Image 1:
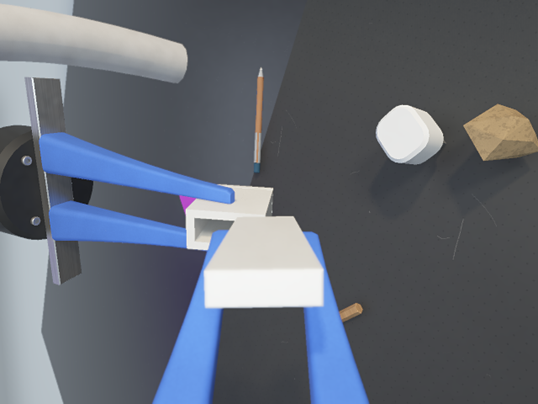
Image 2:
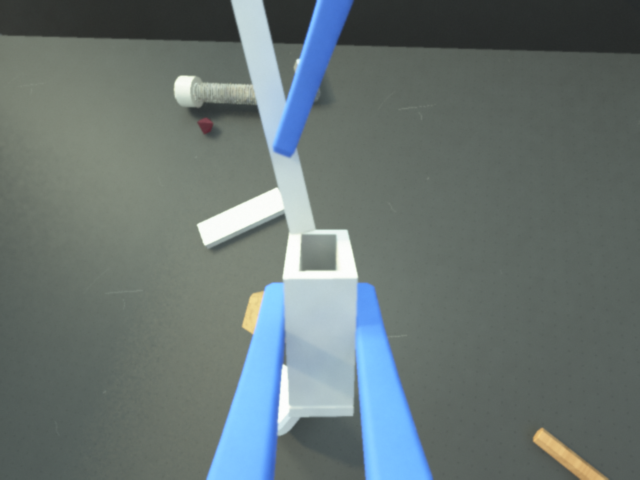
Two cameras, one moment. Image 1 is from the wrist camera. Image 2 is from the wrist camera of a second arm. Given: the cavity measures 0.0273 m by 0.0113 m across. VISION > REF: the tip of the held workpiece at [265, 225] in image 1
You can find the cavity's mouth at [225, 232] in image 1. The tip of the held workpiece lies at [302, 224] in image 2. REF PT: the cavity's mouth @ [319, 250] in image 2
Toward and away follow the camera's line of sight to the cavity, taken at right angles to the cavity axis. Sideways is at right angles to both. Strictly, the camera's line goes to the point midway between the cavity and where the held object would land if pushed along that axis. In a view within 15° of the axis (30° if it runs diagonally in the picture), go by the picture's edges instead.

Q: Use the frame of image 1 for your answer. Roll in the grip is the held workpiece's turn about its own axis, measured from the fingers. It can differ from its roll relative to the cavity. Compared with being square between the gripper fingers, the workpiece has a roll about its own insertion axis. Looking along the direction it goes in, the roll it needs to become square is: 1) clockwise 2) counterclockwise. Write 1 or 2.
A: 1
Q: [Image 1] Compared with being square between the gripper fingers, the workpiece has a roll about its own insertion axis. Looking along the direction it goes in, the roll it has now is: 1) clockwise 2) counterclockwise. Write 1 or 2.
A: 2
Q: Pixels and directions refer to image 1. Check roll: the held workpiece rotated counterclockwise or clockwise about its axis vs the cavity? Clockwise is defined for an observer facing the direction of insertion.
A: counterclockwise
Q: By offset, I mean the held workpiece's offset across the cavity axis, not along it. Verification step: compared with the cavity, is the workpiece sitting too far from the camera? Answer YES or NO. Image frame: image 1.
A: NO
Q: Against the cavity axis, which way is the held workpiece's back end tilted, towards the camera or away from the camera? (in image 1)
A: towards
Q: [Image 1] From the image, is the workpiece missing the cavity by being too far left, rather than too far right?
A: No
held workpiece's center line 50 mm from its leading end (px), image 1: [264, 253]
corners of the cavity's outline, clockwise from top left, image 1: [194, 217], [256, 222], [255, 246], [194, 241]
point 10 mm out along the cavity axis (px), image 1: [220, 241]
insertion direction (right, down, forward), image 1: [0.09, -0.30, 0.95]
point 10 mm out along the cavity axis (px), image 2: [319, 217]
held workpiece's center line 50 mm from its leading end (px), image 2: [262, 61]
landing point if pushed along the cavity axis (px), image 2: [302, 229]
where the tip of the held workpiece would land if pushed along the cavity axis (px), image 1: [265, 223]
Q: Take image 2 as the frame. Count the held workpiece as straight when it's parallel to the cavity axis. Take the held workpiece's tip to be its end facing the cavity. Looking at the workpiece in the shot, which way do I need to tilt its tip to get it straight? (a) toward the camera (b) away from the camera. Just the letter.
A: b
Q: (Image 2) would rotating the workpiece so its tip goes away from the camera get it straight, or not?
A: yes
